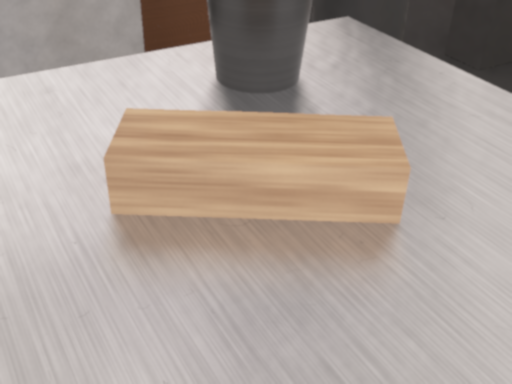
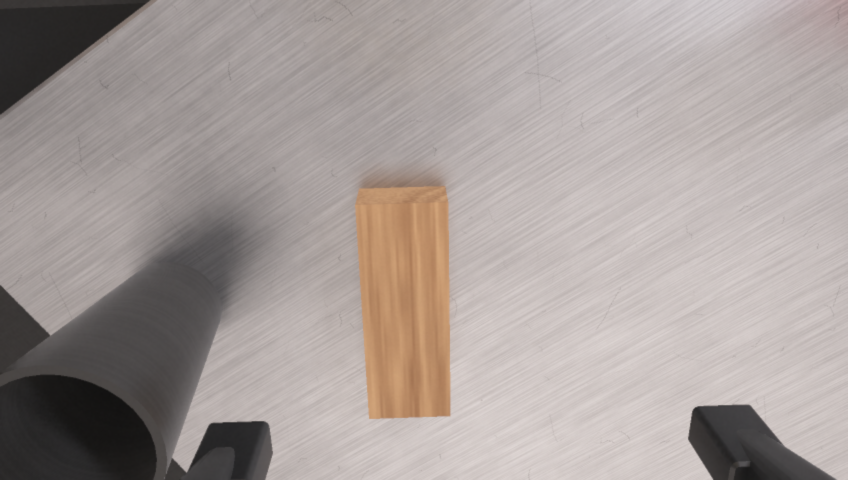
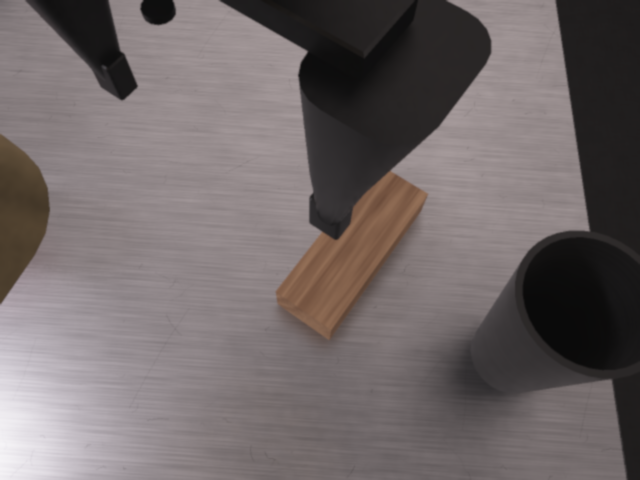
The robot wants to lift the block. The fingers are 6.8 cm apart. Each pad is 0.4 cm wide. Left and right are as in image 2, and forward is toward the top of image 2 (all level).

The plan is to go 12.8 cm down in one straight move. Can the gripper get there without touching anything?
Yes.
